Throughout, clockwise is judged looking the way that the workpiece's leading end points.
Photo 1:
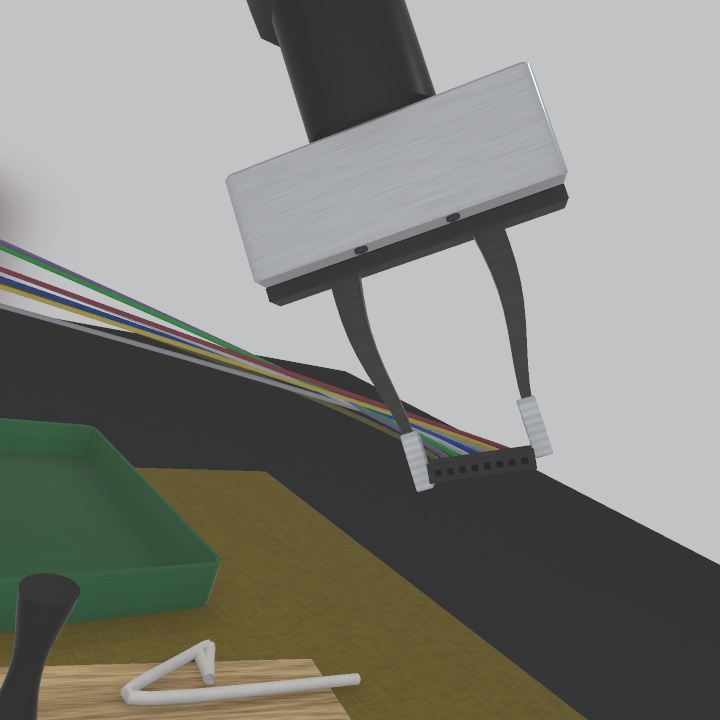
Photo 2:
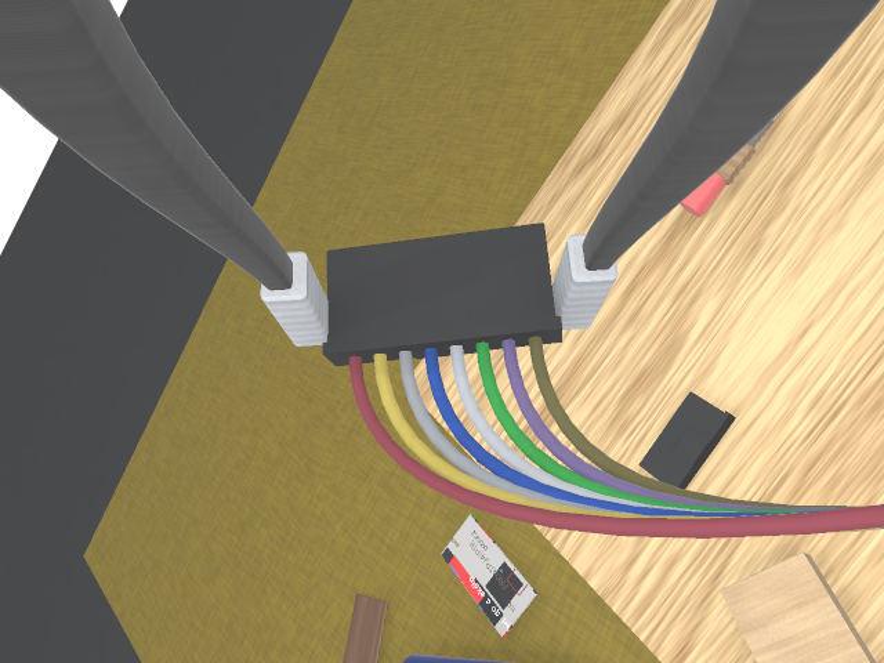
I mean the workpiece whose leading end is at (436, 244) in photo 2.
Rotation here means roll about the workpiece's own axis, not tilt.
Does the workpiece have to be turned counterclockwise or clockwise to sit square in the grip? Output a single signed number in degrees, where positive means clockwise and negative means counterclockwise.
+8

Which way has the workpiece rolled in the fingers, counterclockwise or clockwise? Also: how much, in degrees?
counterclockwise, 8°

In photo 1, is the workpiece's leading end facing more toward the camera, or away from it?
toward

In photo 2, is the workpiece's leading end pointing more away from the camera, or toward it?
away
